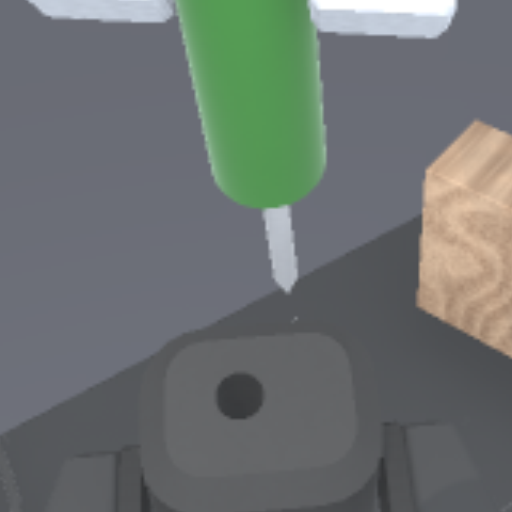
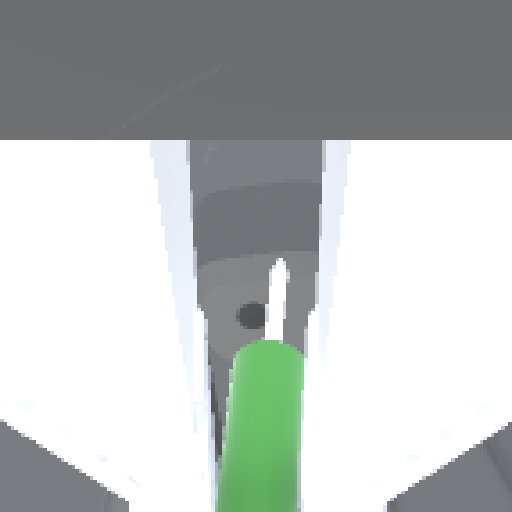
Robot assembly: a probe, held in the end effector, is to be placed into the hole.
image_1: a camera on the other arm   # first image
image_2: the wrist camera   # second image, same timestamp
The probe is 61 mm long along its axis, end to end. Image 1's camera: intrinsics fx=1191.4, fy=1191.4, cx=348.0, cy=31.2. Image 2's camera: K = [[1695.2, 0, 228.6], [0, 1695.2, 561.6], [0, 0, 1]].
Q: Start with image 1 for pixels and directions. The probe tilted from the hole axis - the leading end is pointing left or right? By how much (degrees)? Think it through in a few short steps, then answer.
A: Leading end at x=288, y=290
30 mm back along its center line: x=255, y=68
If it were straight, that would be at x=285, y=64
The difference has a component of 29.5 px left
At about 16.24 px/mm, that's 29.5 / 16.24 = 1.8 mm
Its back end leans asin(1.8 / 30) = 3° that way, so its leading end points right
Answer: Right, 3 degrees

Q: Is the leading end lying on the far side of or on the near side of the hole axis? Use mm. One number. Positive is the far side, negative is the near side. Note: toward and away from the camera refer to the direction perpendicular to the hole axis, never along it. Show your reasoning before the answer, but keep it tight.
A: Image 1: leading end at x=288, y=290, hole at x=239, y=395
Image 2: leading end at x=280, y=258, hole at x=253, y=316
Let g be the gap along the axis, d the offset away from image 1's camera, and s the offset to the right in image 1
s ≈ 4.2 mm
In image 1 it looks 7.6 mm out along the axis: 0.38 g + 0.92 d - 0.05 s = 7.6
In image 2 it looks -6.5 mm out along the axis: 0.59 g - 0.8 d - 0.12 s = -6.5
Solving: g = 0.9 mm, d = 8.1 mm
Answer: 8.1

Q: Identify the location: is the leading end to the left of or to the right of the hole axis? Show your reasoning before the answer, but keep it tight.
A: Leading end at x=288, y=290, hole at x=239, y=395
Gap along the axis ≈ 0.9 mm
Pushed straight in, it lands at x=288, y=296
Its miss has a component of 53.0 px right
Scale that way ≈ 12.62 px/mm
Offset = 53.0 / 12.62 = 4.2 mm
Answer: Right
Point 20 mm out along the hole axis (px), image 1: x=228, y=271
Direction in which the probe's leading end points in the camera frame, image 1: [0.03, 0.63, 0.78]
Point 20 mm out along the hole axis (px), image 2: x=251, y=428
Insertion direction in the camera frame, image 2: [0.02, -0.70, 0.71]
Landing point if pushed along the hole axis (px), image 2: x=280, y=253

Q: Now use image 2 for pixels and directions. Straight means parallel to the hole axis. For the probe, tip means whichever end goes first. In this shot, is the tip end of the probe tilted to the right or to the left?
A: It's tilted to the right.
